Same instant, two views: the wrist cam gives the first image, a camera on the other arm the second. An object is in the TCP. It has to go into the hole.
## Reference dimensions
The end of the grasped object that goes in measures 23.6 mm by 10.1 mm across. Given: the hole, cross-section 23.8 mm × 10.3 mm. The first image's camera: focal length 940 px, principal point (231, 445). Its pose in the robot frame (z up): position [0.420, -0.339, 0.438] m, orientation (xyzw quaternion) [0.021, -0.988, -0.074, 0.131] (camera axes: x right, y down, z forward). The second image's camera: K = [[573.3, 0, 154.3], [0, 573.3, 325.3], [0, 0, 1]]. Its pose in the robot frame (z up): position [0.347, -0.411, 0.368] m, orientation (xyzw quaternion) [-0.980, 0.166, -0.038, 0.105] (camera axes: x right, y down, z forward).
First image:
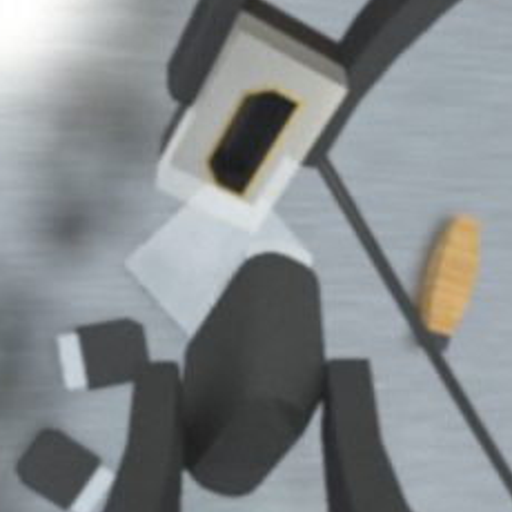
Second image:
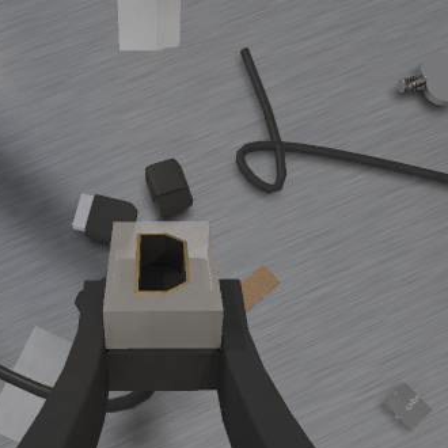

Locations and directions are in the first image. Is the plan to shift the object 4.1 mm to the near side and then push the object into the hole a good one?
Yes. It's already straight, so go ahead.
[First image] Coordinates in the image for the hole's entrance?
(247, 140)
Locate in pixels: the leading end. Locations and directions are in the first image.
(249, 289)
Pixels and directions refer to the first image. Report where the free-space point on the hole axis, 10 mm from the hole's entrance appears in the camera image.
(248, 165)
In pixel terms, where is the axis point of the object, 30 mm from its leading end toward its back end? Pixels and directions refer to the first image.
(249, 407)
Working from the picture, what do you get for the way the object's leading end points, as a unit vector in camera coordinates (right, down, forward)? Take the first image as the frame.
[0.02, -0.72, 0.70]
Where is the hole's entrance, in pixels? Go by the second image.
(162, 261)
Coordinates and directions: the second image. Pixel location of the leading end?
(150, 36)
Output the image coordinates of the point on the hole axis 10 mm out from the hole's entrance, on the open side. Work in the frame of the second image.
(162, 221)
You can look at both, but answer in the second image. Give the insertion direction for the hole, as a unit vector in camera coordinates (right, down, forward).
[0.01, 0.79, 0.62]
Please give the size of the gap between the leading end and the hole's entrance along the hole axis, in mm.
45.7 mm
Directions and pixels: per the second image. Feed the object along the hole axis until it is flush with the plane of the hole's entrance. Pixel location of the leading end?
(153, 253)
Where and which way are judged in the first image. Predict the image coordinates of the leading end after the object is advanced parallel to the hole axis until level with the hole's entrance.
(248, 159)
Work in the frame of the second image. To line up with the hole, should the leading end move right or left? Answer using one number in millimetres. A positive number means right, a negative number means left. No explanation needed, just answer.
2.1
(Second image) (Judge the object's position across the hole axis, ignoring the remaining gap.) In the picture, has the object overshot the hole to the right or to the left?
It has overshot to the left.
